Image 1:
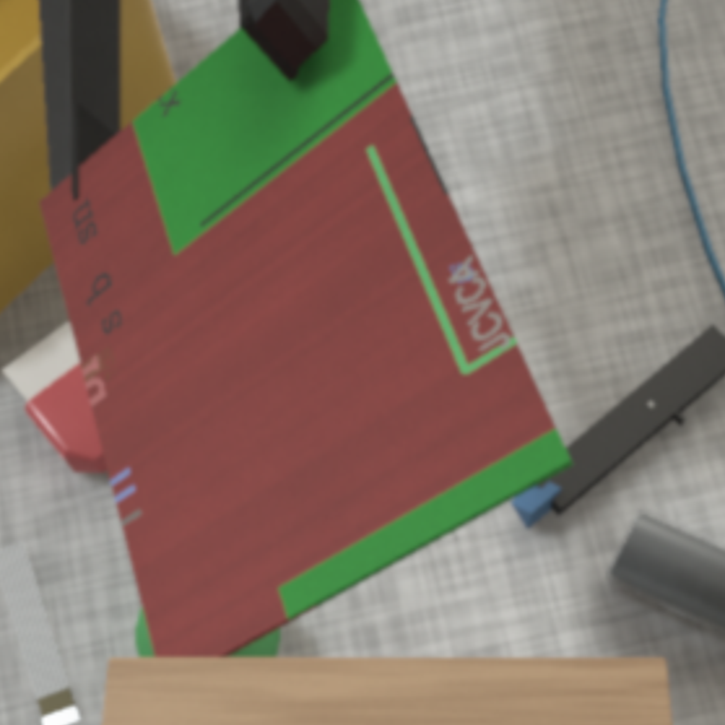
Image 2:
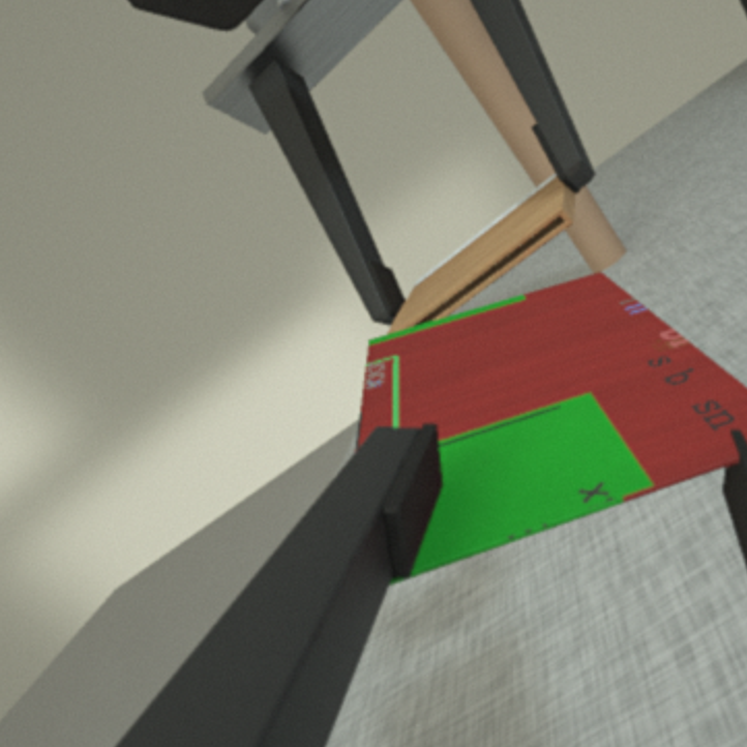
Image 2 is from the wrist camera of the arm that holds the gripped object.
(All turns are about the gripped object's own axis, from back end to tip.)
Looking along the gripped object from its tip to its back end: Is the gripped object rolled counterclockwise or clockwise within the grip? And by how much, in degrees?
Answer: 14° clockwise

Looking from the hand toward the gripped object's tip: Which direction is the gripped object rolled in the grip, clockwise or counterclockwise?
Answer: Counterclockwise

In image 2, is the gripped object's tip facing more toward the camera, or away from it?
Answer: Away

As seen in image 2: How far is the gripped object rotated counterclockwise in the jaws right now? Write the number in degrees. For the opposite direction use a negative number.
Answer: 14

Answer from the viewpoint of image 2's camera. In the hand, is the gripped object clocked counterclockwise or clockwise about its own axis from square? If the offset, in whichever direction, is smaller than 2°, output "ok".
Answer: Counterclockwise
